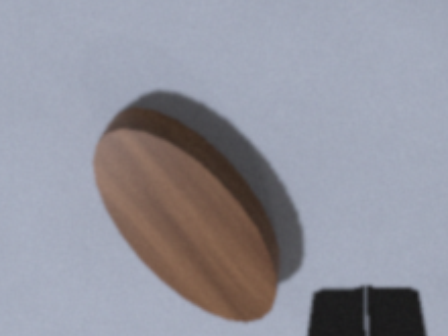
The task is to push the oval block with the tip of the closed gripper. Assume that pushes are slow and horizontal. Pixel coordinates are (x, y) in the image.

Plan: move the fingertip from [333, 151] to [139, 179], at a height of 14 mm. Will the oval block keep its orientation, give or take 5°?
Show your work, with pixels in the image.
In the image, it goes mostly left.
The center of mass is at [192, 218]. Projected to the push's height, it's at [190, 224].
The push's line passes above the center of mass.
Pushing left, above the center of mass, turns it counterclockwise.
Answer: No
